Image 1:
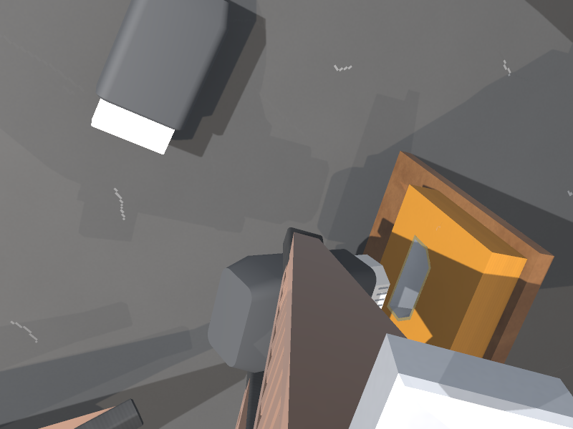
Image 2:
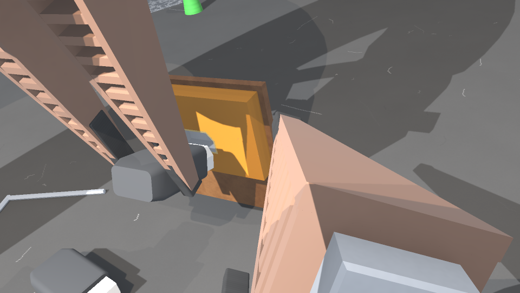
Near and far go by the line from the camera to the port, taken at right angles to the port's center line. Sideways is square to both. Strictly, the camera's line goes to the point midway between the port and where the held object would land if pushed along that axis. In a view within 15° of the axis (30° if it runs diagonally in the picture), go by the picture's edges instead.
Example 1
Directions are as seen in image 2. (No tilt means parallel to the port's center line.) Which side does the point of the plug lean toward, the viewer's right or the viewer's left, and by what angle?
The viewer's right, 14°

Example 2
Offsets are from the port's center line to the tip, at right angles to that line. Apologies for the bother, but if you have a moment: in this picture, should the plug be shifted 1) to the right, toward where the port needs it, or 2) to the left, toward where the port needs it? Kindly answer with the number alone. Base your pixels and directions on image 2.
2

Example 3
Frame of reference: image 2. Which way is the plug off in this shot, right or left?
It's off to the right.

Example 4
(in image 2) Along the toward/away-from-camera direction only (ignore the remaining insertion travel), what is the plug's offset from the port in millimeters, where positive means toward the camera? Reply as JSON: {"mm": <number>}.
{"mm": 4.4}

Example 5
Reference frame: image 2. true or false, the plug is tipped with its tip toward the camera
false

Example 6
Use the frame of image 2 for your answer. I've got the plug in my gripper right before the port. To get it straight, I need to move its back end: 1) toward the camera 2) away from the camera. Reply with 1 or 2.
2
